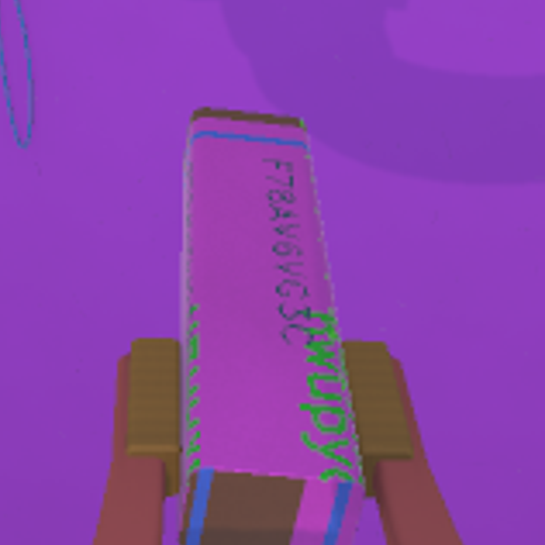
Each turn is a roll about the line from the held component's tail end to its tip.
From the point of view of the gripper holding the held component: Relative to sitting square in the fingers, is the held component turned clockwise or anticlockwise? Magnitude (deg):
Clockwise, 6°
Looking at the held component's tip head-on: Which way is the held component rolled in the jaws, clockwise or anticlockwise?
Anticlockwise
